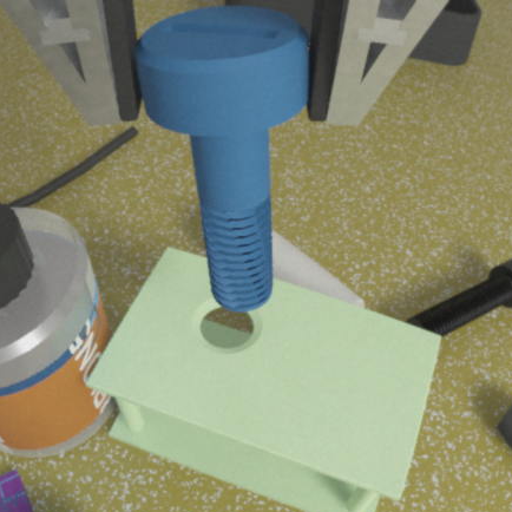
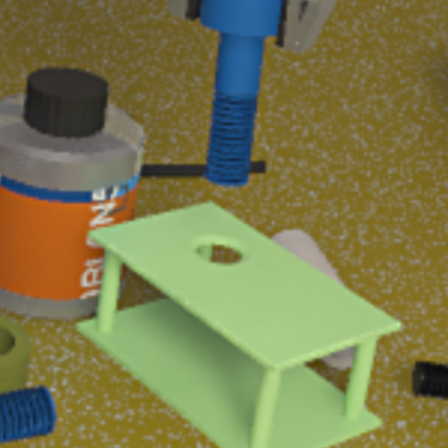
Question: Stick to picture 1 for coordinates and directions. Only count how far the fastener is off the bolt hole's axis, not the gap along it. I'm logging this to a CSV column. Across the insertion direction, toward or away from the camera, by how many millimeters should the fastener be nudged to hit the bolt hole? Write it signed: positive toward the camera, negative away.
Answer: -10.1

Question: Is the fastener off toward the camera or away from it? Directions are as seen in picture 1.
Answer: toward

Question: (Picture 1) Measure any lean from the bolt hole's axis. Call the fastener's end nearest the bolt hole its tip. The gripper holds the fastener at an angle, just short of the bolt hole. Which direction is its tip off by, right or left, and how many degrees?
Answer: Right, 4 degrees

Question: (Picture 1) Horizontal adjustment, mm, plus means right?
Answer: -3.1 mm

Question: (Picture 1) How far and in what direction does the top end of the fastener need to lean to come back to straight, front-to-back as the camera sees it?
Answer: 4° toward the camera

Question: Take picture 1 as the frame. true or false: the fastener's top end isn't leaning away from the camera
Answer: false
